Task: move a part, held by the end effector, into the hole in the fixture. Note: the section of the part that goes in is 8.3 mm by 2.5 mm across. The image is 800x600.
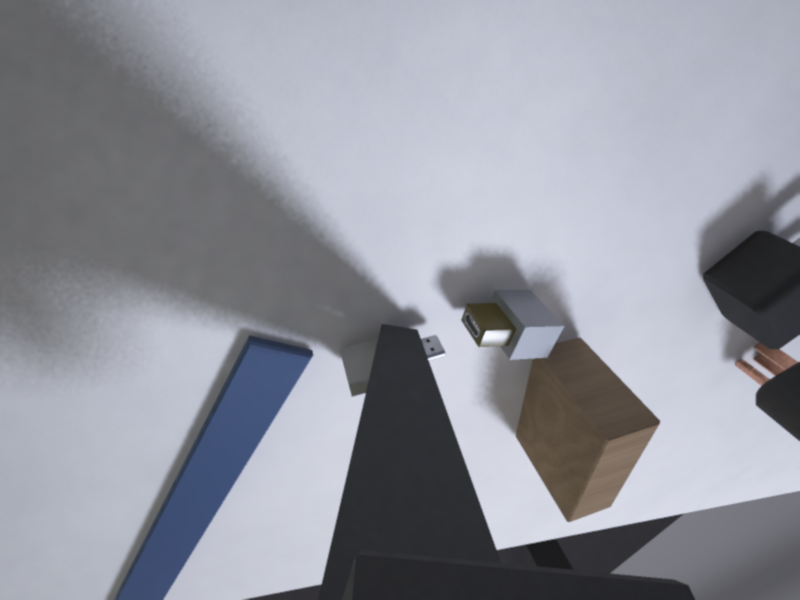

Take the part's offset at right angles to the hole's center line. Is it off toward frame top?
No
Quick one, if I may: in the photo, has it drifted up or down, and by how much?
Down, 5.6 mm
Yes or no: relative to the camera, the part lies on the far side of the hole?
Yes
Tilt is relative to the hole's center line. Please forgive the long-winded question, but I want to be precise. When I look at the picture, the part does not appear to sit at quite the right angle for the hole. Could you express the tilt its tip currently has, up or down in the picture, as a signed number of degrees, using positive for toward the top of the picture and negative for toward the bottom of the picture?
+13°
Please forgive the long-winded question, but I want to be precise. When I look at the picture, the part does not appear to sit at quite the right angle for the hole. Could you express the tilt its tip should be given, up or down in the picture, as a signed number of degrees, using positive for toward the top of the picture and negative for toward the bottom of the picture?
-13°
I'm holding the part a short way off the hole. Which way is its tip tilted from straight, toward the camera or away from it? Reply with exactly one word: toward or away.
toward
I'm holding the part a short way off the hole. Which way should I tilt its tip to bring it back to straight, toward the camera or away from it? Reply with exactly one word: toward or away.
away
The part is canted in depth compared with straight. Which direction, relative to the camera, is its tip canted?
Toward the camera
